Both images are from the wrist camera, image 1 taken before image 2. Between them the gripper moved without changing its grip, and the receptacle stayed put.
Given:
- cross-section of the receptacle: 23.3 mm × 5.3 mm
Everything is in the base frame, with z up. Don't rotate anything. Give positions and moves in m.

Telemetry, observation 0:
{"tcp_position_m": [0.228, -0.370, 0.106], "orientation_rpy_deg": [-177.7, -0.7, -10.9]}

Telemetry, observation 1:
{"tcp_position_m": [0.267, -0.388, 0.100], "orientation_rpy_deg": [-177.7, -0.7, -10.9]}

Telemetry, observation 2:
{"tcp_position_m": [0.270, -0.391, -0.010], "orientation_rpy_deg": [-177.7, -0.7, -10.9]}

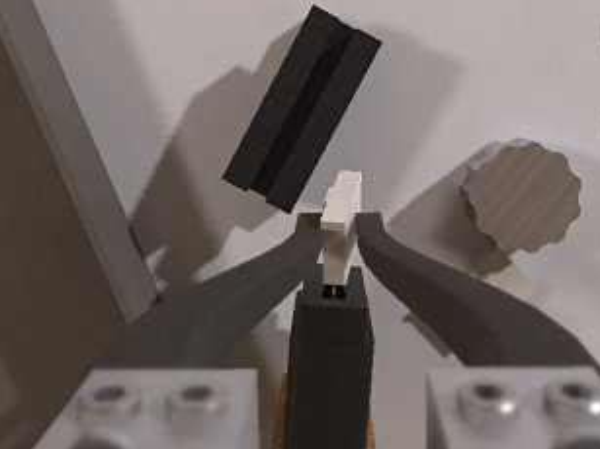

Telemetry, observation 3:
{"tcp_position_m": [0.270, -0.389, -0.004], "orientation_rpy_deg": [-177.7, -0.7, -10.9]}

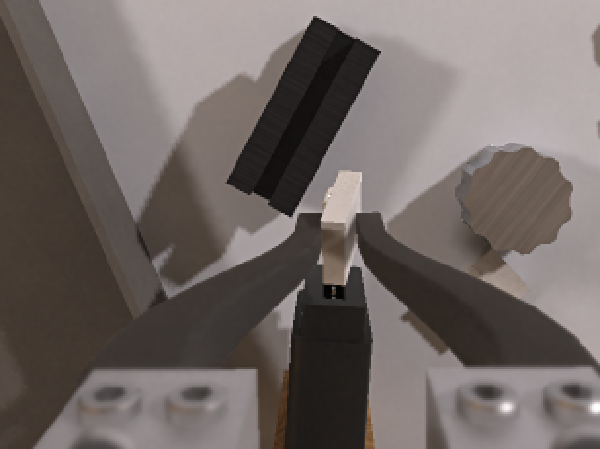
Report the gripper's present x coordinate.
0.270
